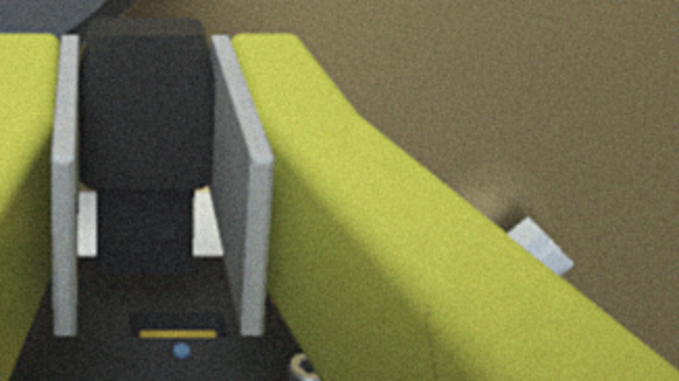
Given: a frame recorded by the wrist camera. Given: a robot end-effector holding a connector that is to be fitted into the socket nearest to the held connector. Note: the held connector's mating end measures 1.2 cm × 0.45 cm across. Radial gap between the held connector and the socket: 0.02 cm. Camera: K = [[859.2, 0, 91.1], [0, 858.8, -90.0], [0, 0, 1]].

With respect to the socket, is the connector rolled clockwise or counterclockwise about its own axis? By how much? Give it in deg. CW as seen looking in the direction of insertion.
0°

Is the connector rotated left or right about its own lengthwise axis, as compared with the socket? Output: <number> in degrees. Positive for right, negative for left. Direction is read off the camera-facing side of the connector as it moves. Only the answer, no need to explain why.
0

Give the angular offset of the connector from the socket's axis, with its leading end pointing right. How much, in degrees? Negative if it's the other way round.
0
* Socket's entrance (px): [177, 324]
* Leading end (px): [143, 264]
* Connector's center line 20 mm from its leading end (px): [145, 114]
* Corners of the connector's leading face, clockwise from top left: [95, 253], [189, 253], [193, 275], [95, 275]
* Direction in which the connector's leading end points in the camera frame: [0.00, 0.98, 0.19]
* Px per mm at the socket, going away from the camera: 5.1
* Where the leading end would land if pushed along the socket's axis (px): [142, 331]
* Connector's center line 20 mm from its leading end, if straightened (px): [145, 114]
